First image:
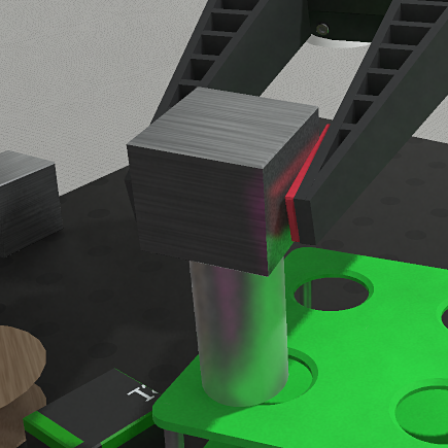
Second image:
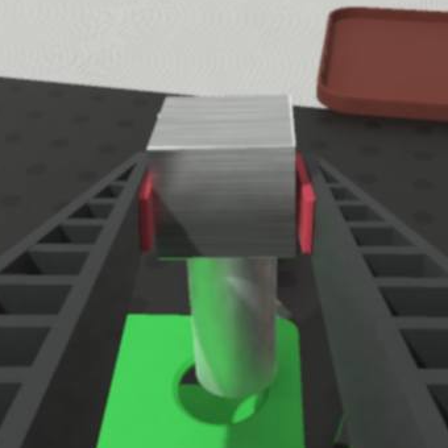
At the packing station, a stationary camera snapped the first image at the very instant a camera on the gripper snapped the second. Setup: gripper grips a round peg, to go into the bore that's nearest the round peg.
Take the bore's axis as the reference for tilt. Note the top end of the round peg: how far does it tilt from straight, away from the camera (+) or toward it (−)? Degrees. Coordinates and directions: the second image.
7°
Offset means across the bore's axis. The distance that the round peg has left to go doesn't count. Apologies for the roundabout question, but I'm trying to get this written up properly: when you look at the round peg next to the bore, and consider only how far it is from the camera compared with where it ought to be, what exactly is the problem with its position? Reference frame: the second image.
It's too far from the camera
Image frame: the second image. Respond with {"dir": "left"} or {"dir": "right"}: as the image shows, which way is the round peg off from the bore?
{"dir": "right"}
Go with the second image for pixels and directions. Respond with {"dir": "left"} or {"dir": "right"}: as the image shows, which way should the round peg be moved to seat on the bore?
{"dir": "left"}
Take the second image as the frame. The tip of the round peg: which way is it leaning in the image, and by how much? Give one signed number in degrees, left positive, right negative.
-2°
